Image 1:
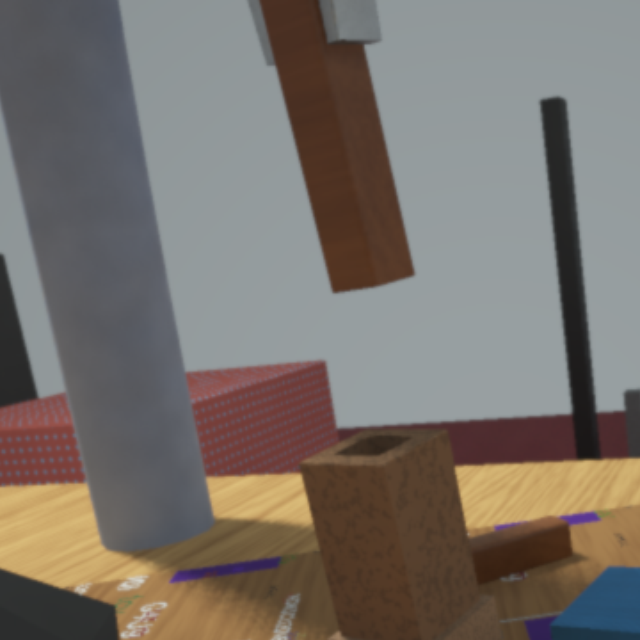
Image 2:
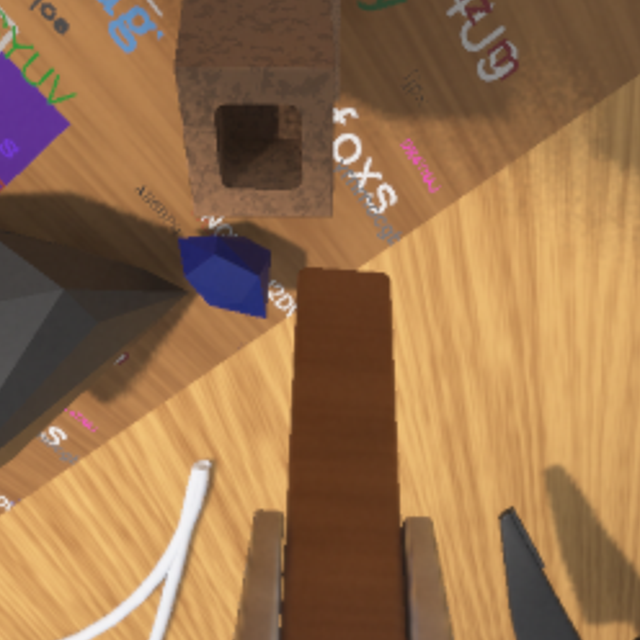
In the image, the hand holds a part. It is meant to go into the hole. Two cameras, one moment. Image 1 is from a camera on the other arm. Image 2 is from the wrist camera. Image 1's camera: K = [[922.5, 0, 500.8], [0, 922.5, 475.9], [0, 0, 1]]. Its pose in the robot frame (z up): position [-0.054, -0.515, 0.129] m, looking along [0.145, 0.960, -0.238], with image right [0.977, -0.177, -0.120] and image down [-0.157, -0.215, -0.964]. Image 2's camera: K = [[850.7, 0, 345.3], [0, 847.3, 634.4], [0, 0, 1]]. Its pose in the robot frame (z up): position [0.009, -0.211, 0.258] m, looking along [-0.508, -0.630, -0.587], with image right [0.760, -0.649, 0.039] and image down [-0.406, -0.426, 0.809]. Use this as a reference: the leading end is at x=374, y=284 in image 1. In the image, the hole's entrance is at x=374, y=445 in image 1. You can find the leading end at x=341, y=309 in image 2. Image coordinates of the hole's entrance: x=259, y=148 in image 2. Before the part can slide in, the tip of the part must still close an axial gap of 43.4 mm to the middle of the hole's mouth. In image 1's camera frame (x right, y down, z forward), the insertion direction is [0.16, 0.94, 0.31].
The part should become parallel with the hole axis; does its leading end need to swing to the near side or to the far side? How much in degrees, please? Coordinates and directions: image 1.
1.4° to the far side
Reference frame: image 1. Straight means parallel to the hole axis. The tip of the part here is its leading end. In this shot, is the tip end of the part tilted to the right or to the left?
It's tilted to the right.
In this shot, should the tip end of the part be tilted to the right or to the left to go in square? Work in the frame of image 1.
It should be tilted to the left.
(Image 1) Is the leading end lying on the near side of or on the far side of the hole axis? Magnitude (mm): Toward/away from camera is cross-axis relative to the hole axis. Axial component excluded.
12.5 mm to the near side
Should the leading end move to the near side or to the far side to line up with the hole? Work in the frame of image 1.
Far side
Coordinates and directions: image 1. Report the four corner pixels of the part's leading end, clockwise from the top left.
x=329, y=294, x=372, y=281, x=418, y=274, x=376, y=287
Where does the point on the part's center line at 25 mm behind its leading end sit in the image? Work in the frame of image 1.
x=349, y=180
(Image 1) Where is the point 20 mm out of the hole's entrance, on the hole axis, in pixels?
x=358, y=374
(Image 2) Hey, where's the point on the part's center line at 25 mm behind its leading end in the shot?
x=340, y=411
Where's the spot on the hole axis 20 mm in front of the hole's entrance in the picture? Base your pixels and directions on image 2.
x=258, y=209
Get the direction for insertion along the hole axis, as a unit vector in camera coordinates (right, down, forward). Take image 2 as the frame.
[-0.04, -0.86, 0.51]
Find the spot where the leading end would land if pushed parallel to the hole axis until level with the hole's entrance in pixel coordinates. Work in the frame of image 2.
x=334, y=168
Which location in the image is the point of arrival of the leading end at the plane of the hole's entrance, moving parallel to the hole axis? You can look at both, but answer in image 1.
x=408, y=450
